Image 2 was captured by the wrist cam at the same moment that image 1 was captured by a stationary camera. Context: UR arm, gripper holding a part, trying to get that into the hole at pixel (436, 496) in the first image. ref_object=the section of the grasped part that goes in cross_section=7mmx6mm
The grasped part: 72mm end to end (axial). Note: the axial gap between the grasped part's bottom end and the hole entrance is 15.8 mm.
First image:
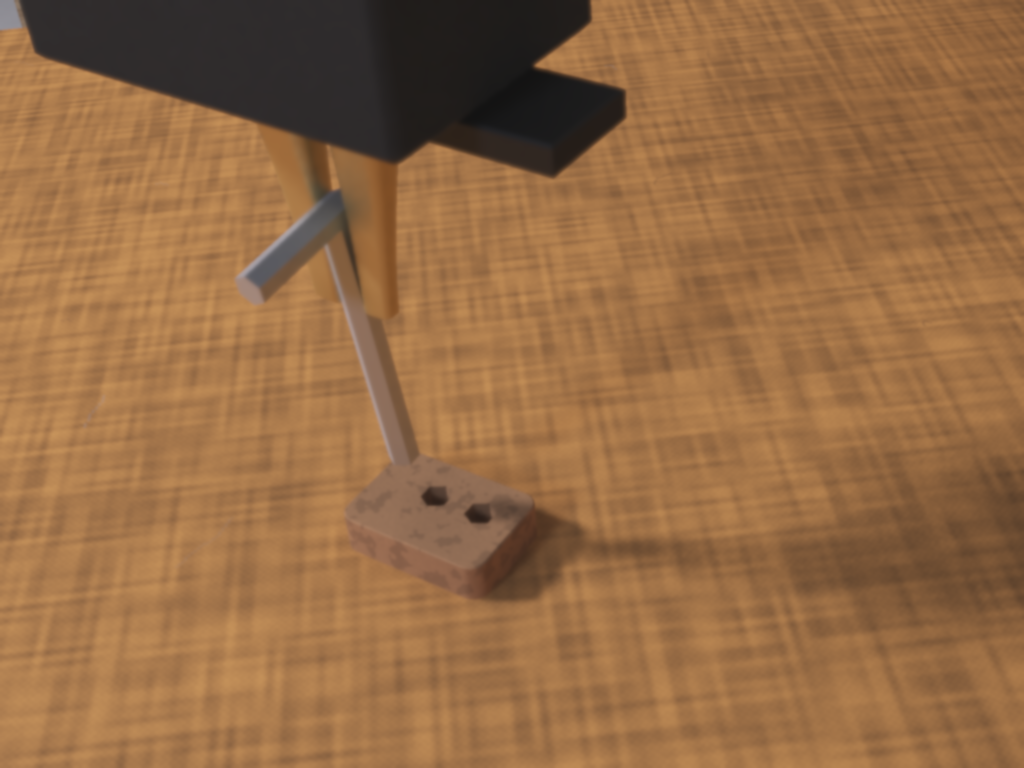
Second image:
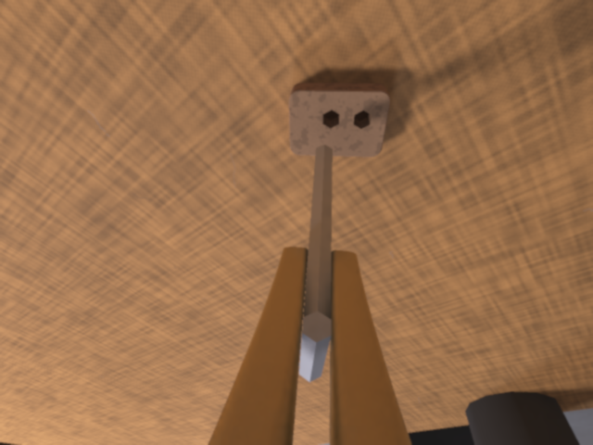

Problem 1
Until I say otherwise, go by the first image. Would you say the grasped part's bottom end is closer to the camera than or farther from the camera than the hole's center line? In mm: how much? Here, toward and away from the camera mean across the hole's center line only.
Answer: closer, 3.0 mm
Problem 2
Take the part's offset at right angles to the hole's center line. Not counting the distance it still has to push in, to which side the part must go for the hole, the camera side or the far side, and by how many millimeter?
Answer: To the far side, 3.0 mm.
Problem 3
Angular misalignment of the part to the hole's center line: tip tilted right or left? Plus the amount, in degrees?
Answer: right, 5°
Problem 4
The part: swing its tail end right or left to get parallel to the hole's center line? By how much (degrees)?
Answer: right, 5°
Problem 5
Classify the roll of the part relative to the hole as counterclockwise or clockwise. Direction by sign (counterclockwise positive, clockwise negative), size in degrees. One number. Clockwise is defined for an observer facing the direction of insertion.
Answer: -2
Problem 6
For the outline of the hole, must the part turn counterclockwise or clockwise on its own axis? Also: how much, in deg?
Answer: counterclockwise, 2°
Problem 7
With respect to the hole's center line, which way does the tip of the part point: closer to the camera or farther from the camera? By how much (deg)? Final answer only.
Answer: farther, 6°
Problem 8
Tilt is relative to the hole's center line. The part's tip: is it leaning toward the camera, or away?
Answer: away
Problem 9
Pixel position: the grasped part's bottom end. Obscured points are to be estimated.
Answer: [404, 456]
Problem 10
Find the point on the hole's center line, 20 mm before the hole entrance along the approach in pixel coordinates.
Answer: [427, 429]
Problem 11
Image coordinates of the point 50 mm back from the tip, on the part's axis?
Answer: [354, 286]
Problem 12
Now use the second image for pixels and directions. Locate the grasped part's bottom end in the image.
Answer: [323, 151]
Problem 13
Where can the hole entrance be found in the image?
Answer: [331, 119]
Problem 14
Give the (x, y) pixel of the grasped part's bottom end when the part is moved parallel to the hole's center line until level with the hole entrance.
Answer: [324, 133]
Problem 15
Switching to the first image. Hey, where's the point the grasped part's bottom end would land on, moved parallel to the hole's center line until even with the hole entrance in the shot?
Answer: [413, 508]
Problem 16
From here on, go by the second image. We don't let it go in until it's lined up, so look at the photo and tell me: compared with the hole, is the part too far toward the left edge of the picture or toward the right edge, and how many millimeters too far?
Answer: Toward the left edge, 2.5 mm
